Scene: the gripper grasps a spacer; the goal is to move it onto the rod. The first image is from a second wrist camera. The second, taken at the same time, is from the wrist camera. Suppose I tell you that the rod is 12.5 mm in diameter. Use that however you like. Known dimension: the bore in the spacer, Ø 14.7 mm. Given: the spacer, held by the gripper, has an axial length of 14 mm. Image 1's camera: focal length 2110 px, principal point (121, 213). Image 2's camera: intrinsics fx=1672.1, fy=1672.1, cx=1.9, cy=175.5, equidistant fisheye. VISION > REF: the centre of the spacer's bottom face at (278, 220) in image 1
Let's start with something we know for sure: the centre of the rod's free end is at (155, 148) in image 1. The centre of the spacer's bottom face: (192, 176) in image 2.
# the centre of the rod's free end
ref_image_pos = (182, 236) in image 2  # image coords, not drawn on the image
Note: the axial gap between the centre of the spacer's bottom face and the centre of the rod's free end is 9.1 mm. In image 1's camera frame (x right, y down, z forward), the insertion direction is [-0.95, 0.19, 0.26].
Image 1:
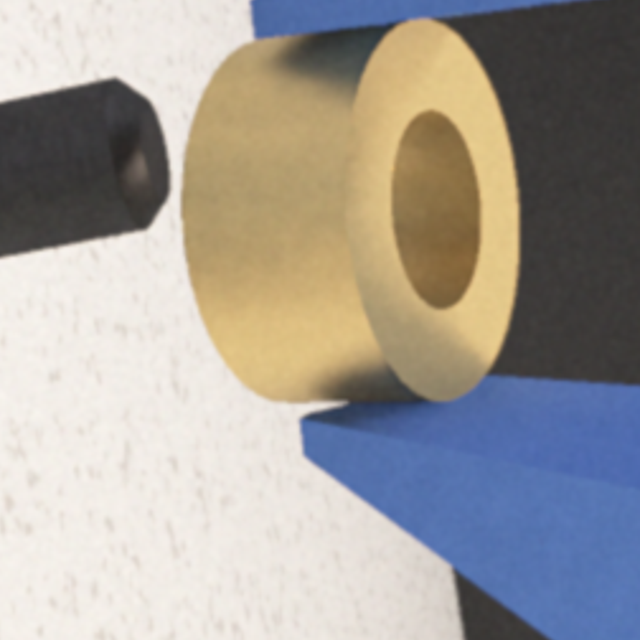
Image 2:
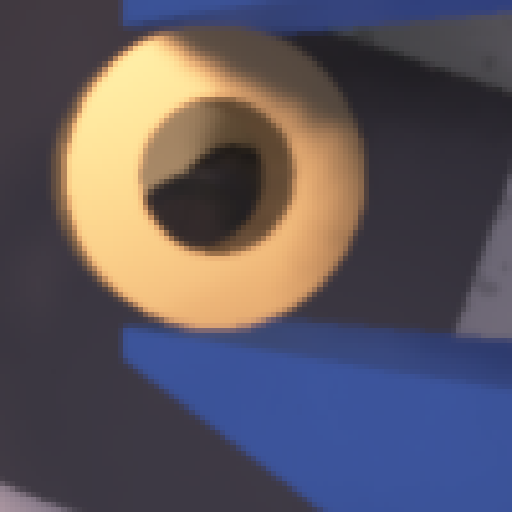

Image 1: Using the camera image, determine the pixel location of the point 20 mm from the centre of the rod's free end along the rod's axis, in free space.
(403, 98)

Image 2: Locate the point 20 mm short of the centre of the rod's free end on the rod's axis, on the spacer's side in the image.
(144, 262)

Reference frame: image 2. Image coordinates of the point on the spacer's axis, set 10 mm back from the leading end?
(210, 176)

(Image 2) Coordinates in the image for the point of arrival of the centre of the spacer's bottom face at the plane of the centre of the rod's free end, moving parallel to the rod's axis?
(207, 168)

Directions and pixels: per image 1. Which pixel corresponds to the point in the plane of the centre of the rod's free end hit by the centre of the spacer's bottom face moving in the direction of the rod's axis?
(166, 242)

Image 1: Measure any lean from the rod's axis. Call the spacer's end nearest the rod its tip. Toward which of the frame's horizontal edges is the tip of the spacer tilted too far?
Toward the top edge

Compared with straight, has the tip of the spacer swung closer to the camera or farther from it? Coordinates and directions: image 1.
farther

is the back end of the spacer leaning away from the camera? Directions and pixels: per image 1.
no

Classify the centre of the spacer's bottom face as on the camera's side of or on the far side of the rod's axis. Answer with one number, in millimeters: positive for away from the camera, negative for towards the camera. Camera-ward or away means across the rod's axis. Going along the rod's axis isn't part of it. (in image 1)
-2.4

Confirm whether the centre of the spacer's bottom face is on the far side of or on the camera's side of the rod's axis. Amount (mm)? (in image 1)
2.4 mm to the camera's side

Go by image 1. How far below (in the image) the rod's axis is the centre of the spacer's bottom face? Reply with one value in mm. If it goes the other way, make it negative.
7.4

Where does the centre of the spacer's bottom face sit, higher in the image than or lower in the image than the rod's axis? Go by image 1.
lower
